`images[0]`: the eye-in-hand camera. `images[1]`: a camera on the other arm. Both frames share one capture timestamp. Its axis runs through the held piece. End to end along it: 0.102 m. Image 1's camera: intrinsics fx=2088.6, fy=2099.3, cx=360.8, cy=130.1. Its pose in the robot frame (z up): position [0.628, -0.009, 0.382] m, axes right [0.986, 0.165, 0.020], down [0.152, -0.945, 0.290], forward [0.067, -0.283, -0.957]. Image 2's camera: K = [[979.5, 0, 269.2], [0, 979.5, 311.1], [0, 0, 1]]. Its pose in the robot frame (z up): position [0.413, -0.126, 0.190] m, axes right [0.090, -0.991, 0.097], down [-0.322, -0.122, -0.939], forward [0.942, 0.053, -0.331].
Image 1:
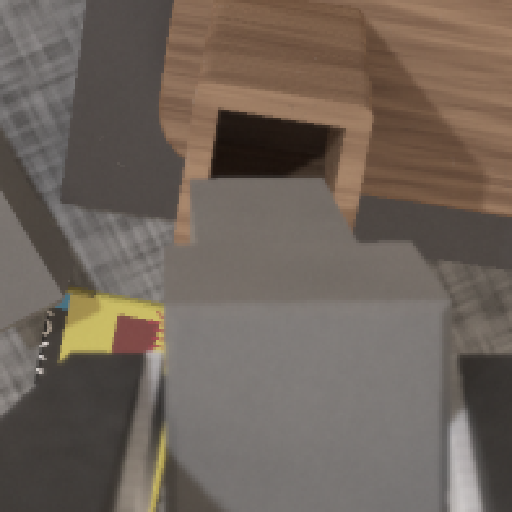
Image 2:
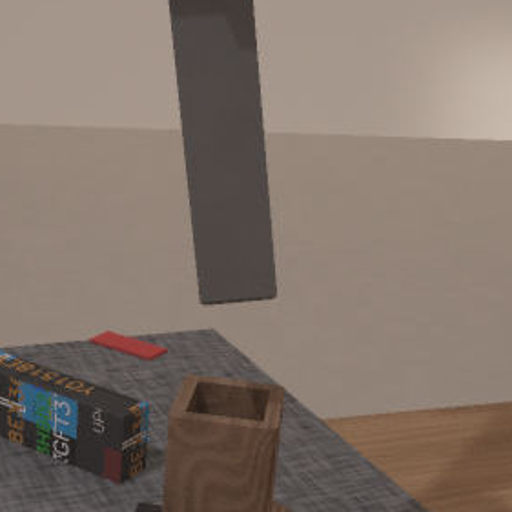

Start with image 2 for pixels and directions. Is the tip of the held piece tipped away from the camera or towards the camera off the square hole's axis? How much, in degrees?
towards, 4°
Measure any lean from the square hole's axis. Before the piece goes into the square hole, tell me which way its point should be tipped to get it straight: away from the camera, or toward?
Away
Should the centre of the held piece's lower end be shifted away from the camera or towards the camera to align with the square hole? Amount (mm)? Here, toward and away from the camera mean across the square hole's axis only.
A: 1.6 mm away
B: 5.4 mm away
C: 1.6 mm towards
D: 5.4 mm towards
A
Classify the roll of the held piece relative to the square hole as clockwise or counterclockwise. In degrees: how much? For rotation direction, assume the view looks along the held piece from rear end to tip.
counterclockwise, 9°
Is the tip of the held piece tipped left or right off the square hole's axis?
right
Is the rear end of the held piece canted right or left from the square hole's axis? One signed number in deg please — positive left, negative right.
10
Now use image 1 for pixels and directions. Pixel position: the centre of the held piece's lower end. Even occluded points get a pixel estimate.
(256, 242)
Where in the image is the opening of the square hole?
(272, 178)
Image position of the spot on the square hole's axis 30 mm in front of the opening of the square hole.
(267, 248)
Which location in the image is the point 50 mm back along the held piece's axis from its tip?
(276, 320)
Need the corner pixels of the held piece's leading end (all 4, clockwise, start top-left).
(197, 185), (314, 183), (314, 299), (198, 300)
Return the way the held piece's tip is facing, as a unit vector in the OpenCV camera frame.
[-0.10, -0.12, 0.99]
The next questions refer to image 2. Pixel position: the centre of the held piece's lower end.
(237, 293)
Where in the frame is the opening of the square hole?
(229, 400)
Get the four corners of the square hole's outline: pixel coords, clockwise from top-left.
(198, 381), (270, 390), (263, 421), (185, 411)
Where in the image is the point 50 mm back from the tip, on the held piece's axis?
(218, 79)
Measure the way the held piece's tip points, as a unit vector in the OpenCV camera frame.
[0.08, 0.96, 0.27]
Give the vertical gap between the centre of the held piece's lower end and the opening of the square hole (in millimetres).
28.8 mm
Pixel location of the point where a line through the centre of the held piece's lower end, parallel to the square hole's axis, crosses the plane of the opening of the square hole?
(227, 403)
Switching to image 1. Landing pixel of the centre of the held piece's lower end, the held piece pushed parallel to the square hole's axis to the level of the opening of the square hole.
(261, 175)
